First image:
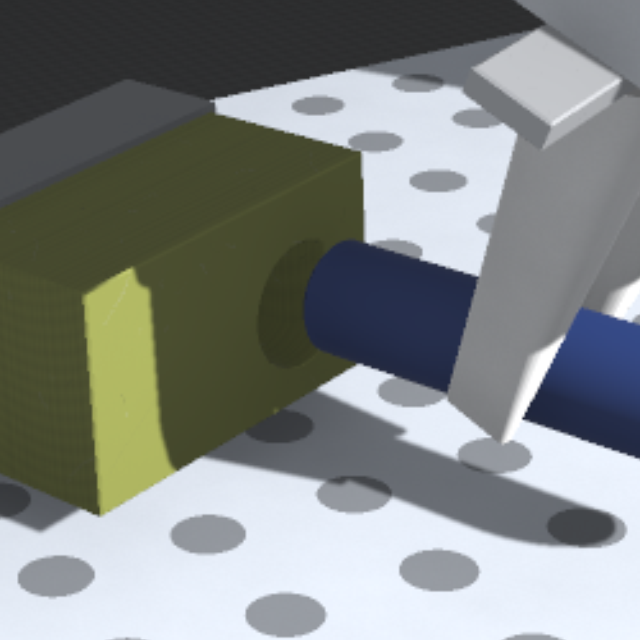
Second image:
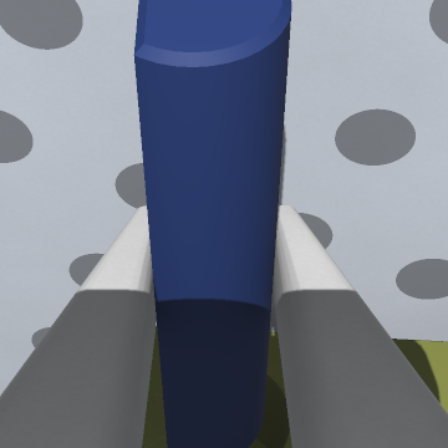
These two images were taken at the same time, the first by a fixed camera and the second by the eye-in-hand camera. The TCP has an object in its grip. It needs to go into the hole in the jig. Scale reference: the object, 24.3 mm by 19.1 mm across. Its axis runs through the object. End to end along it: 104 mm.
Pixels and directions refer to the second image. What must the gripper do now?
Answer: Twist the object 4 deg clockwise, as seen from its back end. Shift the object 4 mm right and 2 mm away from the camera. Then guide it straight in.
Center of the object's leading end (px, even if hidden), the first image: (336, 294)
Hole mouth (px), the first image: (300, 305)
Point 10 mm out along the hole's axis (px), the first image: (338, 317)
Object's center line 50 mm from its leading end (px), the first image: (540, 359)
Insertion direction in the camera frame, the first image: [-0.68, -0.15, 0.72]
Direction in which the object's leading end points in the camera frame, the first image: [-0.68, -0.15, 0.72]
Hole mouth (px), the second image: (224, 416)
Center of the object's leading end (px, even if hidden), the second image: (204, 411)
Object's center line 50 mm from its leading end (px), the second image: (200, 260)
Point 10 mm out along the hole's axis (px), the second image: (224, 391)
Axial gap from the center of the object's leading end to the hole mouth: 6 mm
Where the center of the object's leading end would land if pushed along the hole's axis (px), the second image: (204, 426)
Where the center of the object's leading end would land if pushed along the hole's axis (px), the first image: (311, 287)
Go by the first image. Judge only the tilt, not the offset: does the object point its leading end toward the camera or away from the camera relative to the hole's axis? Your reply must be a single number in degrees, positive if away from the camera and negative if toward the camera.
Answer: 0
